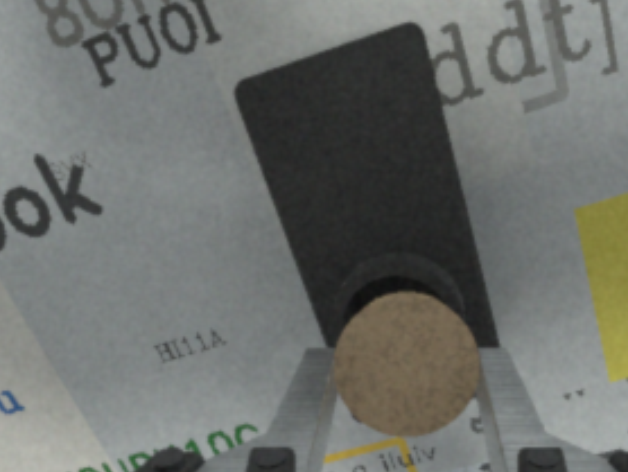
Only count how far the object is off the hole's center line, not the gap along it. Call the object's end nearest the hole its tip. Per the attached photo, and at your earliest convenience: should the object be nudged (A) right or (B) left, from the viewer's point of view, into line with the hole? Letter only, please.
B

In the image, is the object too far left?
No

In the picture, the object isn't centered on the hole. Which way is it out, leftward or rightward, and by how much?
Rightward, 3.1 mm

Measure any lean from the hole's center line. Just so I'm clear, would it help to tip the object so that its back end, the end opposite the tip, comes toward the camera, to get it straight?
No

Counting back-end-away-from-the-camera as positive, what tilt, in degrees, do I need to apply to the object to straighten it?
9 degrees

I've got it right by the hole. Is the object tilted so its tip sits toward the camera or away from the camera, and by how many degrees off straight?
Tip away from the camera, 9°
